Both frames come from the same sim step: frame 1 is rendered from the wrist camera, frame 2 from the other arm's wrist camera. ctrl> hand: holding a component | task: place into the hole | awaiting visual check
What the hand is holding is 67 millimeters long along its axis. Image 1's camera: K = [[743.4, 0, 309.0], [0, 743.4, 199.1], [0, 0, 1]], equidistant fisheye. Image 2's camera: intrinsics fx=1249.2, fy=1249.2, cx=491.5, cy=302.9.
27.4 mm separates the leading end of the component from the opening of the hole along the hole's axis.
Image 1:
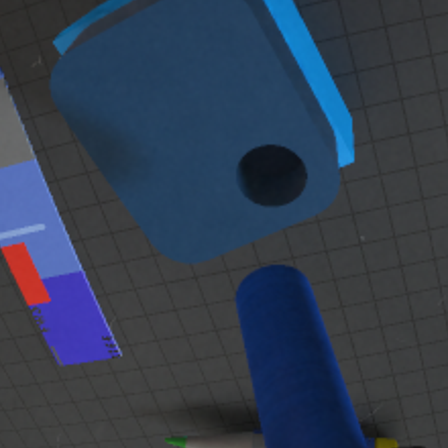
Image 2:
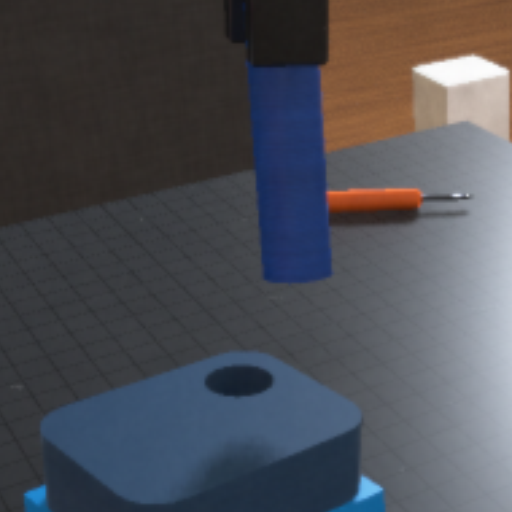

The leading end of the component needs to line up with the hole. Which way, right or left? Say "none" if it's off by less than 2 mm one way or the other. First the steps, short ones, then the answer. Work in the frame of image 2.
Tip at (297, 275), hole at (239, 380)
Gap along the axis ≈ 27.4 mm
Pushed straight in, it lands at (297, 372)
Its miss has a component of 58.3 px right
Scale that way ≈ 3.96 px/mm
Offset = 58.3 / 3.96 = 14.7 mm
Final answer: Left

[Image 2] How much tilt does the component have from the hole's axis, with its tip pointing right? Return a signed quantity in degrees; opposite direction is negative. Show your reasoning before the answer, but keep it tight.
Tip at (297, 275)
30 mm back along its center line: (289, 155)
If it were straight, that would be at (297, 160)
The difference has a component of 7.6 px left
At about 4.18 px/mm, that's 7.6 / 4.18 = 1.8 mm
Its back end leans asin(1.8 / 30) = 3° that way, so its tip points right
Final answer: 3

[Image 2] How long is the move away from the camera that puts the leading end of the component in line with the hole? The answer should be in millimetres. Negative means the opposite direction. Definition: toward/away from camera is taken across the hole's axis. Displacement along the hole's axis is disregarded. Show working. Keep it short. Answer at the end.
Image 2: tip at (297, 275), hole at (239, 380)
Image 1: tip at (273, 296), hole at (271, 176)
Let g be the gap along the axis, d the offset away from image 2's camera, and s the offset to the right in image 2
s ≈ 14.7 mm
In image 2 it looks 25.7 mm out along the axis: 0.89 g + 0.46 d - 0.01 s = 25.7
In image 1 it looks 2.1 mm across the axis (right is positive): 1.0 d - 0.1 s = 2.1
Solving: g = 27.2 mm, d = 3.6 mm
Final answer: -3.6

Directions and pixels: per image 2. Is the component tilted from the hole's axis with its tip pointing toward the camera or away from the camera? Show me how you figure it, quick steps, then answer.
If it were straight, the component would be seen about 67° from end-on
It's seen about 77° from end-on
Its back end leans 77 - 67 = 10° away from the camera, so its tip points toward the camera
Final answer: Toward

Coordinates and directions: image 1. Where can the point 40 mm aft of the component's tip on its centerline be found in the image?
(309, 425)

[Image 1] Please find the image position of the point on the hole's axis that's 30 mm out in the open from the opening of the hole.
(267, 247)

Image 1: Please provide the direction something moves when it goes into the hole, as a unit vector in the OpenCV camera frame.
[-0.01, -0.52, 0.85]

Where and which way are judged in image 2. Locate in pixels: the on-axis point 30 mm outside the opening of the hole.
(237, 271)

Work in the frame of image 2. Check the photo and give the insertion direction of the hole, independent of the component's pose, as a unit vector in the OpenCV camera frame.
[-0.06, 0.91, 0.41]

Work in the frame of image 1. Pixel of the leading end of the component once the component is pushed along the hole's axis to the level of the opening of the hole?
(276, 228)

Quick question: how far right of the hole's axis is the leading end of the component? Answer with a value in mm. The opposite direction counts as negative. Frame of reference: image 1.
2.0

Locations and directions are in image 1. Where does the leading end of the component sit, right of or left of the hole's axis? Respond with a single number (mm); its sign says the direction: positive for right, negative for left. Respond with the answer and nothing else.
2.0
